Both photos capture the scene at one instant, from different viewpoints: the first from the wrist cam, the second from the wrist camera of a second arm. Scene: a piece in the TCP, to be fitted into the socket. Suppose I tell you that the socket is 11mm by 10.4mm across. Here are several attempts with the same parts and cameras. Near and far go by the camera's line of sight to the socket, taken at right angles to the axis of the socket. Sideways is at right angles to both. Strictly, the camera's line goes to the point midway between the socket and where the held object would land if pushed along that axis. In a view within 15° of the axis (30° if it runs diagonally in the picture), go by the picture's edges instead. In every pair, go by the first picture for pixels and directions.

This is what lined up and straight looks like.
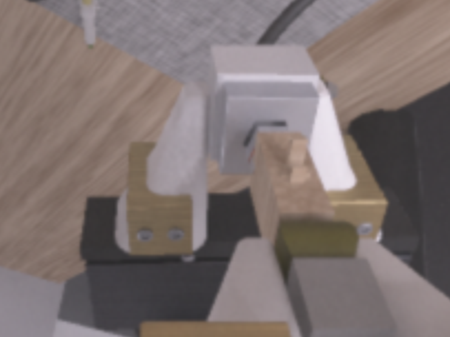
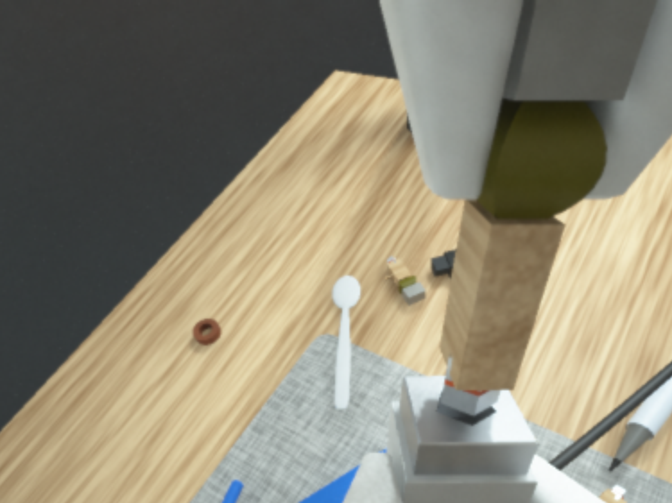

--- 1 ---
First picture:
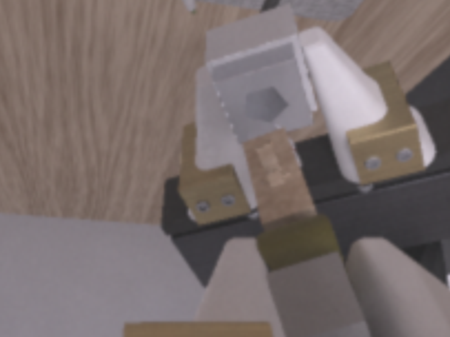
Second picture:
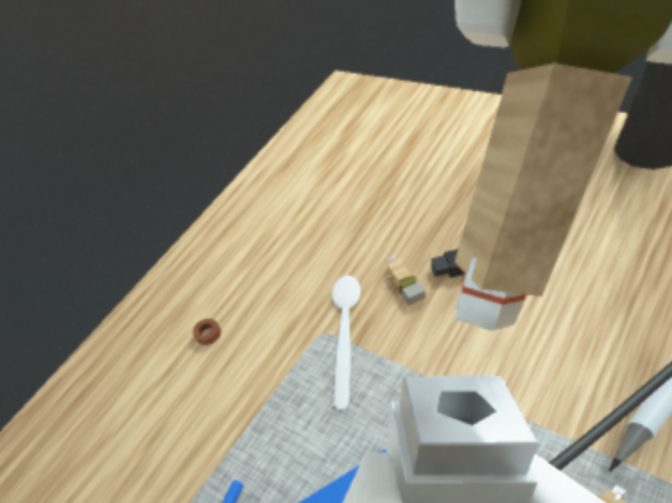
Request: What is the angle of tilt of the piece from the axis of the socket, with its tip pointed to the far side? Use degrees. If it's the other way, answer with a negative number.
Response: 5

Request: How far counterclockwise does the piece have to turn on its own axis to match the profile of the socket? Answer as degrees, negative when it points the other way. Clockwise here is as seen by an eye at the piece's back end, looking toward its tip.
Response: -2

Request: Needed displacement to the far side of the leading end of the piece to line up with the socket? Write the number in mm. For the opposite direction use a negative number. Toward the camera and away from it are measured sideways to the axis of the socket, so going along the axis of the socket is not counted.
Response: 1.9

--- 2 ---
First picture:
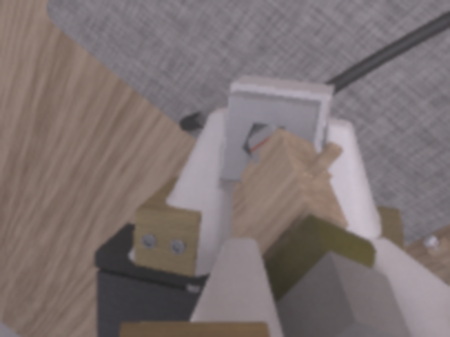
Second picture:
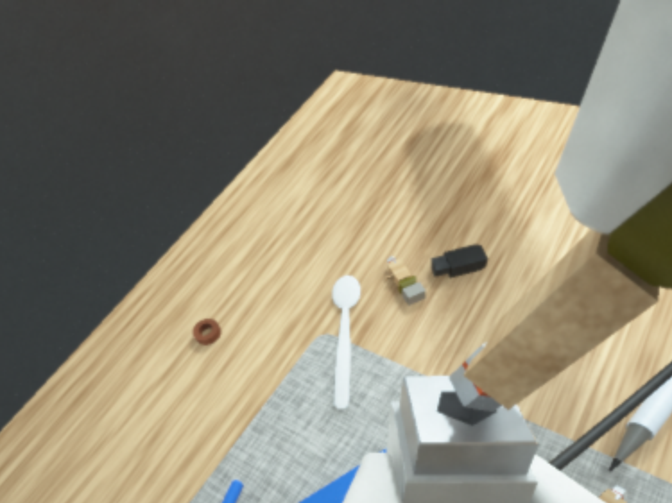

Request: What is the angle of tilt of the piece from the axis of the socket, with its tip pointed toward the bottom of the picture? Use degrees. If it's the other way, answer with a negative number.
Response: -20

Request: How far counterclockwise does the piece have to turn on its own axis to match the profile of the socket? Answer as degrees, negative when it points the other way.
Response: 28

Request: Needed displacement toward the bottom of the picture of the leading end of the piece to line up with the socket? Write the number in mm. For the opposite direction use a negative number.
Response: 1.2

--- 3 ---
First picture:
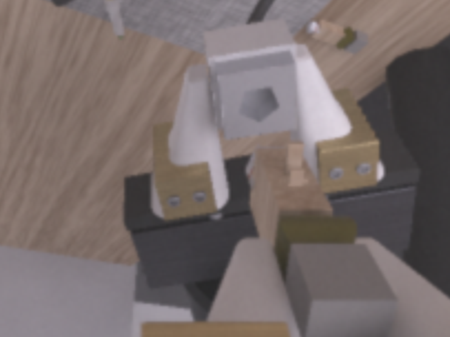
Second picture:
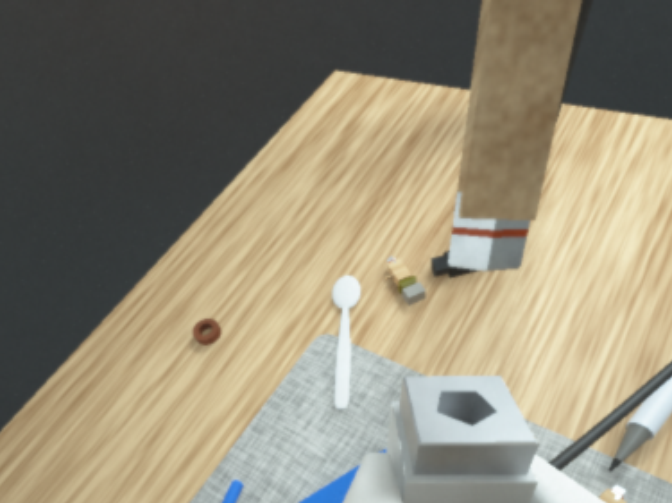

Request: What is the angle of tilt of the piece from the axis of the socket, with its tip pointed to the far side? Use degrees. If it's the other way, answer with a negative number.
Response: 11

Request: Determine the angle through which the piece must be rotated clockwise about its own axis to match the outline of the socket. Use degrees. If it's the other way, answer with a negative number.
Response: -11

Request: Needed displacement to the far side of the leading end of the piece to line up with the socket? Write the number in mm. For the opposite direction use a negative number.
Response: 1.1

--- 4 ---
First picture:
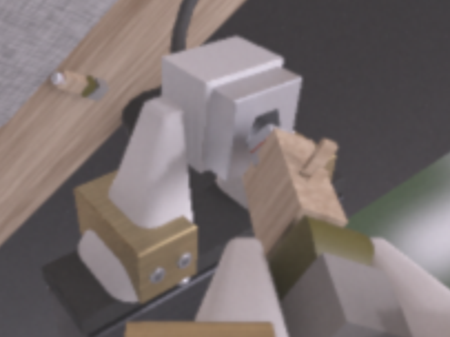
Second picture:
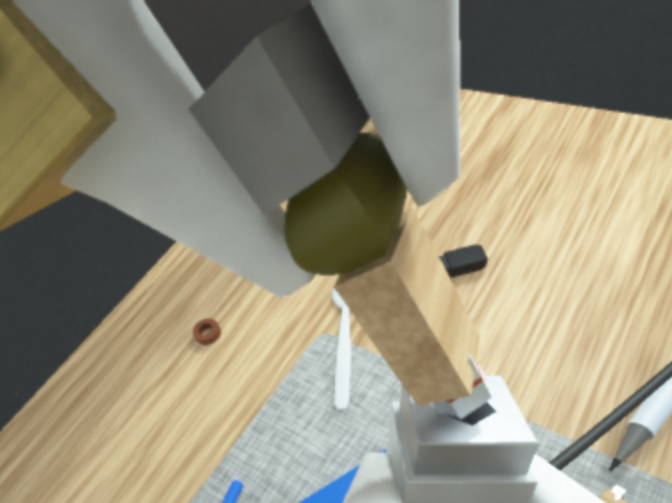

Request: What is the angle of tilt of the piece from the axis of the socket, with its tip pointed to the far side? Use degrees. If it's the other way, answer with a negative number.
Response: 27

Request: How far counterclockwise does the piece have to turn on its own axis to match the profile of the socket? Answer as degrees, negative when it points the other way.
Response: 22
